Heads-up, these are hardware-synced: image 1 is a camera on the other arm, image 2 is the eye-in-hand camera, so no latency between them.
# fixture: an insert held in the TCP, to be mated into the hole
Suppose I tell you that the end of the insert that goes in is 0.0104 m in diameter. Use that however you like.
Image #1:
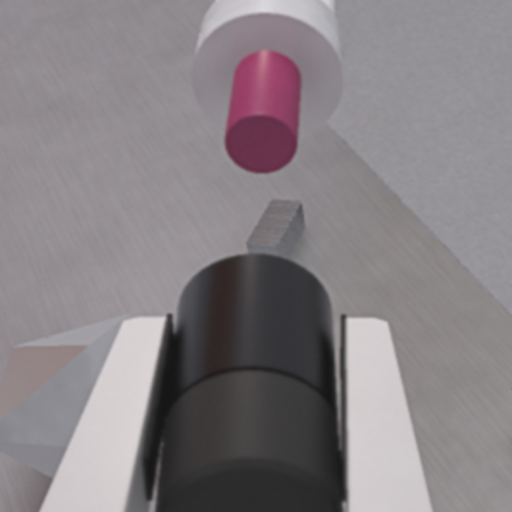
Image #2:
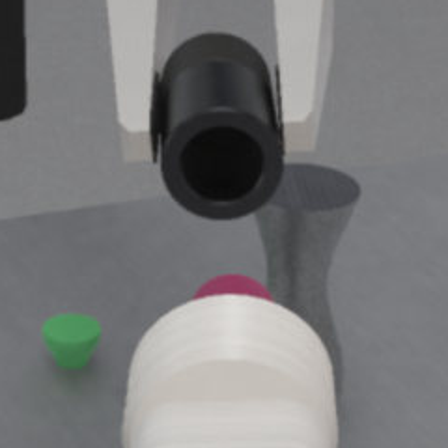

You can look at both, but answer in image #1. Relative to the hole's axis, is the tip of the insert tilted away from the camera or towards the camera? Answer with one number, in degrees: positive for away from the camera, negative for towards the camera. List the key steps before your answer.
Tip at (260, 144)
30 mm back along its center line: (271, 42)
If it were straight, that would be at (263, 46)
The difference has a component of 4.4 px towards the camera
At about 5.6 px/mm, that's 4.4 / 5.6 = 0.8 mm
Its back end leans asin(0.8 / 30) = 2° that way, so its tip points away from the camera
So: 2

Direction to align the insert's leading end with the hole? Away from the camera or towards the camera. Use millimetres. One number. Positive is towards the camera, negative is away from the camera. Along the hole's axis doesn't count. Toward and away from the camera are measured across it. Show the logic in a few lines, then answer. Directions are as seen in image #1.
Image #1: tip at (260, 144), hole at (254, 314)
Image #2: tip at (232, 309), hole at (222, 166)
Let g be the gap along the axis, d the offset away from image #1's camera, and s the offset to the right in image #1
s ≈ 0.2 mm
In image #1 it looks 23.6 mm out along the axis: 0.63 g - 0.78 d = 23.6
In image #2 it looks 17.5 mm out along the axis: 0.41 g + 0.91 d + 0.05 s = 17.5
Solving: g = 39.3 mm, d = 1.5 mm
So: 1.5

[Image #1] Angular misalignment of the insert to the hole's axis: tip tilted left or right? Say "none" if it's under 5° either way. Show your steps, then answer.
Tip at (260, 144)
30 mm back along its center line: (271, 42)
If it were straight, that would be at (263, 46)
The difference has a component of 8.1 px right
At about 6.28 px/mm, that's 8.1 / 6.28 = 1.3 mm
Its back end leans asin(1.3 / 30) = 2° that way, so its tip points left
So: none
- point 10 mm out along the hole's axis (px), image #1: (256, 261)
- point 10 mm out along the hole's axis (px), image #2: (224, 196)
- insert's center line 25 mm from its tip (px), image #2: (230, 418)
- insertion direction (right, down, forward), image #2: [-0.09, -0.54, 0.84]
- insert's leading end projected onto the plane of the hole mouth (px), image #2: (222, 175)
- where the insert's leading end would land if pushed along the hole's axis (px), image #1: (256, 324)
